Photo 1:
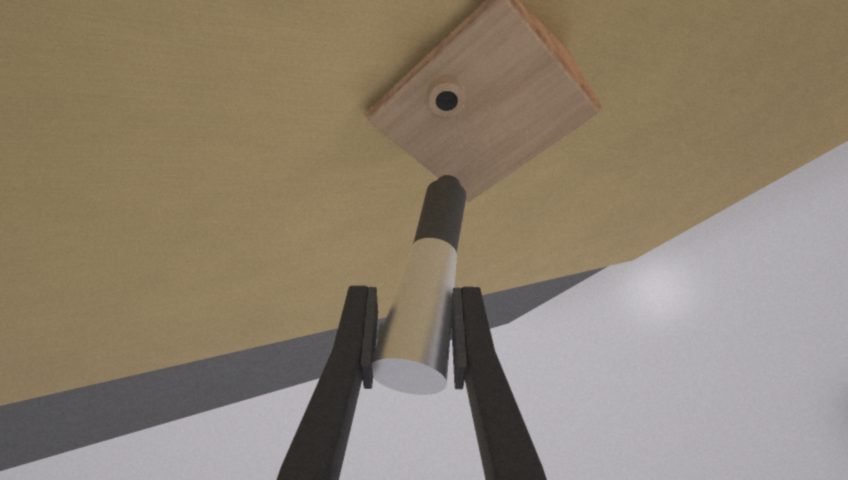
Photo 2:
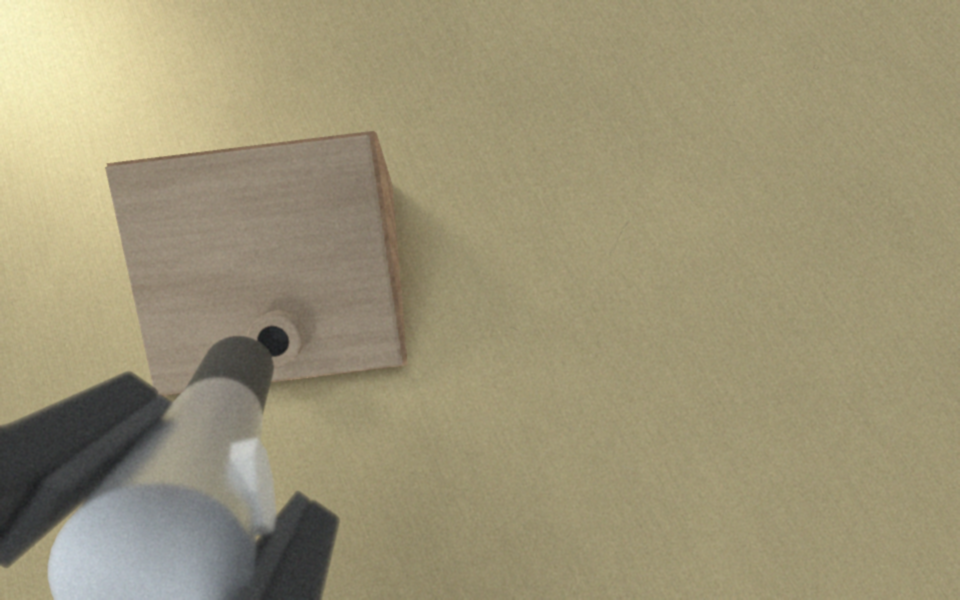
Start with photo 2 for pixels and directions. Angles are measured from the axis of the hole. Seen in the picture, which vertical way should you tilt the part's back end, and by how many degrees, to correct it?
Up, 3°
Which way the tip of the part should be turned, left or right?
It should be turned to the right.
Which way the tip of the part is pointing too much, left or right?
It points too much to the left.
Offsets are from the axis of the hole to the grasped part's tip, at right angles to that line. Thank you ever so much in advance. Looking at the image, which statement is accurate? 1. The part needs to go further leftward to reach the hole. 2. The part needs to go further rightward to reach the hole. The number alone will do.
1
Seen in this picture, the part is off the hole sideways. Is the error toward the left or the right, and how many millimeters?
Toward the right, 5.3 mm
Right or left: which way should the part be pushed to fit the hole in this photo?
It should be pushed to the left.
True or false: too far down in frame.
False
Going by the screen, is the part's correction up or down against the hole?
The correction is down on the screen.
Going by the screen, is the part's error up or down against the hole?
The error is up on the screen.
